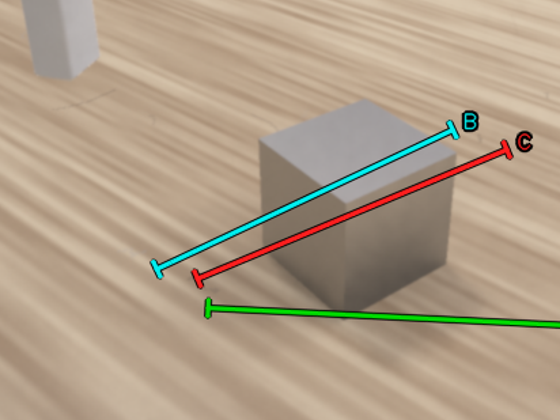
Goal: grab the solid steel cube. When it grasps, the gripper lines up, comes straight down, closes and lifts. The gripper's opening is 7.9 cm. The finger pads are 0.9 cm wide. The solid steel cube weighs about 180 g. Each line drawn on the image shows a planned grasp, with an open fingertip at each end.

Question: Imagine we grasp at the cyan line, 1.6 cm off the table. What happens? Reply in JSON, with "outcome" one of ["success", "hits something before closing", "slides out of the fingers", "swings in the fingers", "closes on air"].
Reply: {"outcome": "success"}
